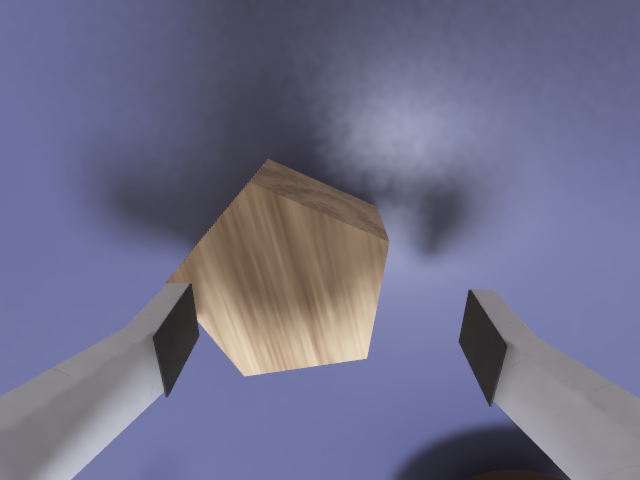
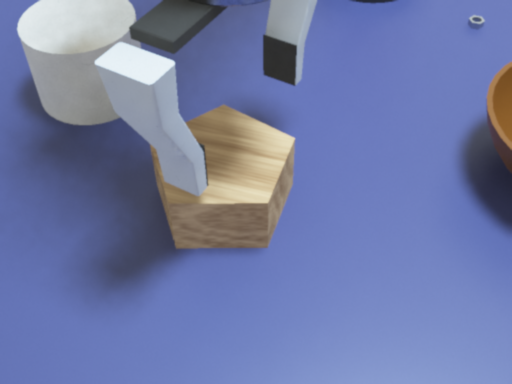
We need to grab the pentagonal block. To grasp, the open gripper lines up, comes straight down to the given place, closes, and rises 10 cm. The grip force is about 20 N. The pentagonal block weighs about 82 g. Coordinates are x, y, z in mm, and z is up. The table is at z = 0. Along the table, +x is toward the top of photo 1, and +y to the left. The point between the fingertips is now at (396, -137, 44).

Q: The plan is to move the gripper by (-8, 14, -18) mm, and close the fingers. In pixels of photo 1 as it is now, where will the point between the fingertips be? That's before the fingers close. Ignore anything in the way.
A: (291, 302)

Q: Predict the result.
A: It's held firmly, and lifts cleanly.

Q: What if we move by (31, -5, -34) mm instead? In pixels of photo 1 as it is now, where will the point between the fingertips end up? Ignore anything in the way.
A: (344, 190)
